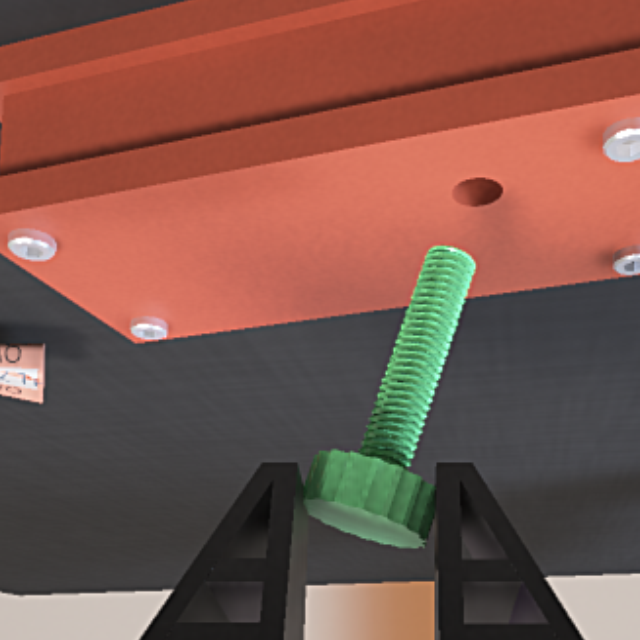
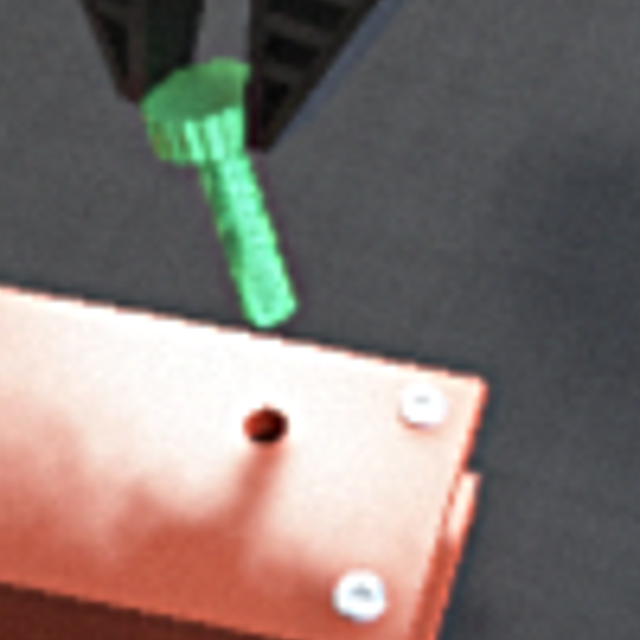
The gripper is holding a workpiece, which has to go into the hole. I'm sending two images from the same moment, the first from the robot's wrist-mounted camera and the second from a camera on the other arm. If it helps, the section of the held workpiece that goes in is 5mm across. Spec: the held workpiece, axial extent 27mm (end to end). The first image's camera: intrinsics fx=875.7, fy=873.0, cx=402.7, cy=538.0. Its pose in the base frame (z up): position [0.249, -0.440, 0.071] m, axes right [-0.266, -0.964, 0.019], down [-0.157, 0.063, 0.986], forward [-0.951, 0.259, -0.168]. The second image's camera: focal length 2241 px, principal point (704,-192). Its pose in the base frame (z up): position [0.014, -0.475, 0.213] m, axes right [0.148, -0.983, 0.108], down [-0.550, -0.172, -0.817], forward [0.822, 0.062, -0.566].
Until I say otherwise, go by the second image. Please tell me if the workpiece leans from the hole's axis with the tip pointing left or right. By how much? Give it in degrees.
14 degrees right

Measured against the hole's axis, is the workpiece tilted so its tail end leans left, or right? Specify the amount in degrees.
14 degrees left

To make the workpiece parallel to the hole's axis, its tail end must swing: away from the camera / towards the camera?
towards

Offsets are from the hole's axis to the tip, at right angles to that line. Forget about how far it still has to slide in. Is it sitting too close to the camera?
No

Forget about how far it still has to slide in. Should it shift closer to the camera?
Yes
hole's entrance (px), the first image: (477,192)
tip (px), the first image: (451,259)
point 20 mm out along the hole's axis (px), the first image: (483,375)
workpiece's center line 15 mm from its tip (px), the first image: (404,400)
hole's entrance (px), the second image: (266,424)
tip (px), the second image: (269,310)
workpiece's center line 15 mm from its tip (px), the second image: (232,193)
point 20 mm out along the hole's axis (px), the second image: (265,293)
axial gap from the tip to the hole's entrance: 10 mm
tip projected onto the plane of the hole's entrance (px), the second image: (269,376)
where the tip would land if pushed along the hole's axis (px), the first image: (448,161)
